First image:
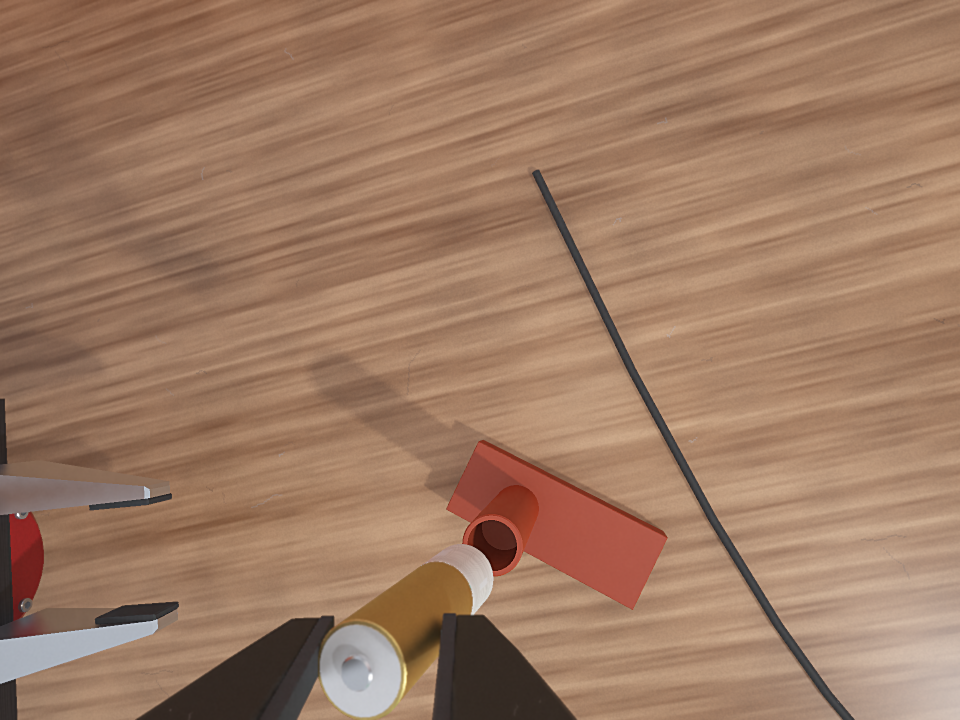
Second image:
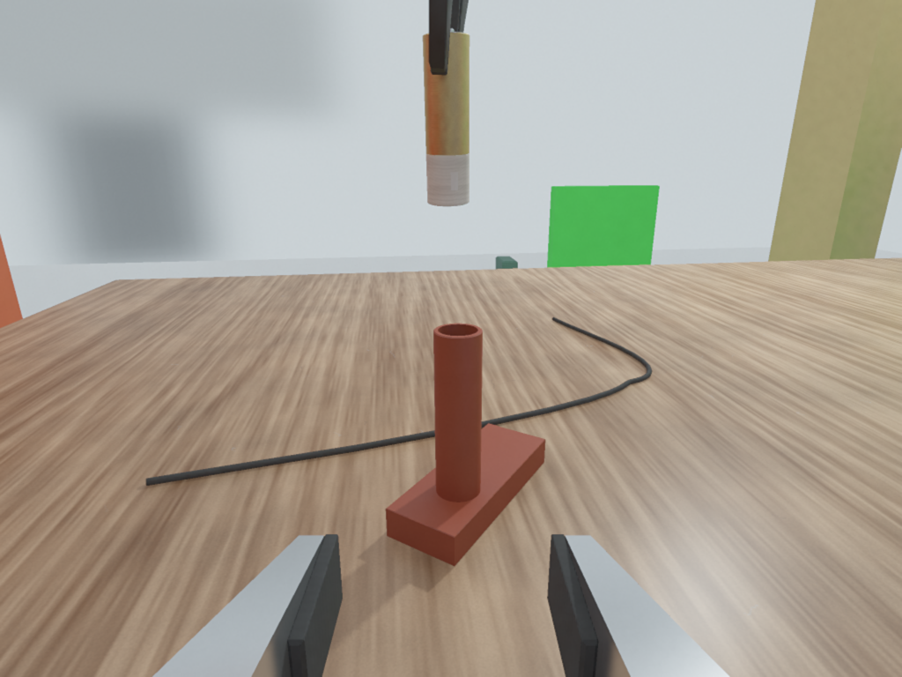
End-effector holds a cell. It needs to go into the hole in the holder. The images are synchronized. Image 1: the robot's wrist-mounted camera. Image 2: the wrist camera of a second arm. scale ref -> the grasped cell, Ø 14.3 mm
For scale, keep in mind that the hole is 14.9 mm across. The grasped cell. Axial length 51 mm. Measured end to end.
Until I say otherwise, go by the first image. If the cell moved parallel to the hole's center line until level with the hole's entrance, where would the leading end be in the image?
(492, 534)
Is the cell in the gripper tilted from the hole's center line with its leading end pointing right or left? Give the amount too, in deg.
Right, 6 degrees
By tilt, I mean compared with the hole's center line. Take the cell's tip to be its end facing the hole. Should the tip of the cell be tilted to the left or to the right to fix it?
The tip should be tilted to the left.
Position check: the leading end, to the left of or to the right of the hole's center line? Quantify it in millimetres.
0.0 mm
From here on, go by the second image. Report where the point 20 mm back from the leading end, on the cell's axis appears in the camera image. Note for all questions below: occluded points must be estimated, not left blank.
(447, 140)
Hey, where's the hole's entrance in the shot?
(457, 329)
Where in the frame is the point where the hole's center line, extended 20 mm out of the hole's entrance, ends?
(457, 275)
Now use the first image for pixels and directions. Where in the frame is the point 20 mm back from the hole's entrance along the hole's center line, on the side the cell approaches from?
(481, 562)
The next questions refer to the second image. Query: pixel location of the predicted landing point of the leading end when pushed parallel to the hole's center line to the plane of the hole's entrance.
(449, 329)
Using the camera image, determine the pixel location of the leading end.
(448, 203)
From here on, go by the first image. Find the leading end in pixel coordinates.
(462, 576)
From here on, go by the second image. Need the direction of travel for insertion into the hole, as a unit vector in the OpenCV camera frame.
[0.01, 0.95, 0.31]
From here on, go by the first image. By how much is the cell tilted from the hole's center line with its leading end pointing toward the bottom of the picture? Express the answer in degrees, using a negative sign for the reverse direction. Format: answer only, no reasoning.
0
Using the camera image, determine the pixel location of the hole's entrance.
(492, 545)
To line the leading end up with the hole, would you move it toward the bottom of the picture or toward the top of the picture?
Down
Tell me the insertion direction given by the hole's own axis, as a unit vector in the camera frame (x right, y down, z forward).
[0.17, 0.07, 0.98]
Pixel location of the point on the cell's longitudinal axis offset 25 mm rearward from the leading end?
(422, 613)
